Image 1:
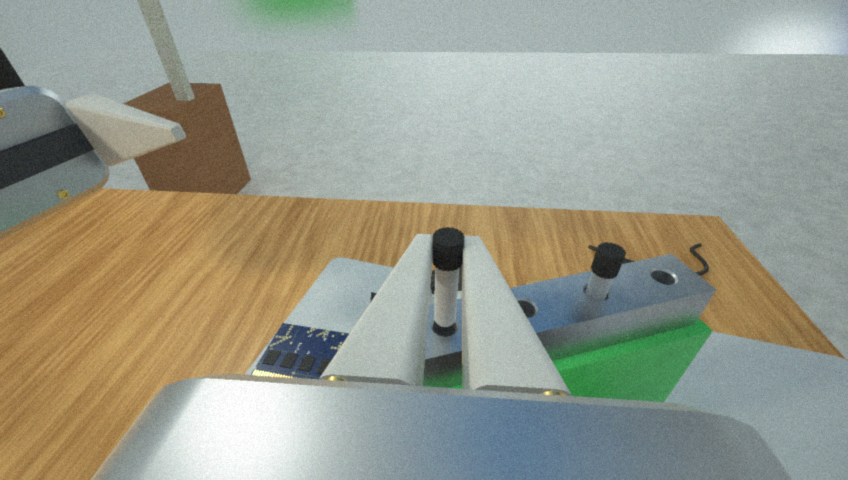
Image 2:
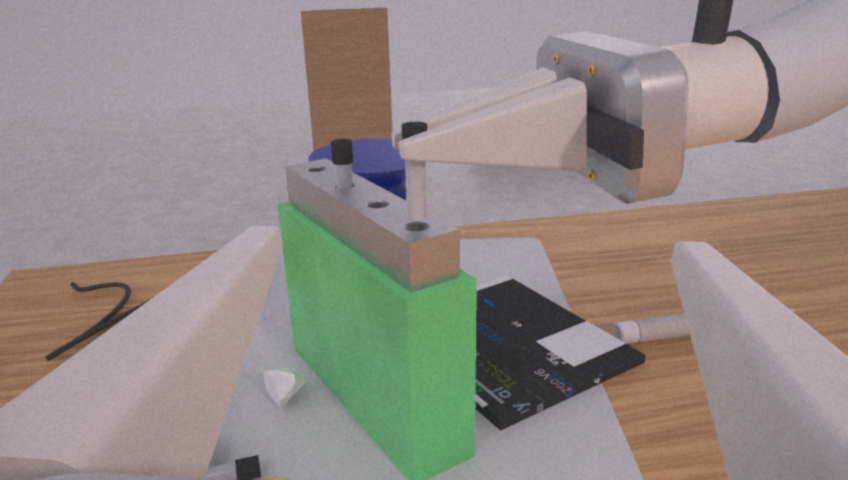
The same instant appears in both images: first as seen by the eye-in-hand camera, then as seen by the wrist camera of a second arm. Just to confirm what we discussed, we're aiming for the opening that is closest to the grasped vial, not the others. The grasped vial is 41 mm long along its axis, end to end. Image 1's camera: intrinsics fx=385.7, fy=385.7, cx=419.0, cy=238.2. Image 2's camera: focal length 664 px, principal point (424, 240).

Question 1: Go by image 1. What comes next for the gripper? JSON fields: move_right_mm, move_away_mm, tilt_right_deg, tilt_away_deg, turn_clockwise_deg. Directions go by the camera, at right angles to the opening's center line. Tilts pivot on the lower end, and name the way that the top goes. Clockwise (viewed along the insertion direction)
{"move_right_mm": 0.0, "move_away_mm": 0.2, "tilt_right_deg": 0, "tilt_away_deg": 0, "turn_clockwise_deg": 0}
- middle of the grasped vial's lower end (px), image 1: (444, 319)
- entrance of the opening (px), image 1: (444, 325)
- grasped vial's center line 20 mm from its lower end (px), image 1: (446, 282)
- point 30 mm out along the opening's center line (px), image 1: (446, 269)
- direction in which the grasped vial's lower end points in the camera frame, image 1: [0.01, 0.79, 0.61]
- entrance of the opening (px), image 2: (416, 226)
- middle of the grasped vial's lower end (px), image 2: (417, 218)
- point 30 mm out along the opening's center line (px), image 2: (414, 159)
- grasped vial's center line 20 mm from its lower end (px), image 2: (415, 173)
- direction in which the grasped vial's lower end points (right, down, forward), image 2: [0.02, 0.92, 0.39]
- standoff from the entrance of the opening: 3.8 mm
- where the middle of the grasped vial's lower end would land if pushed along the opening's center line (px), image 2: (417, 226)
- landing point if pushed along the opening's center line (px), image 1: (444, 325)
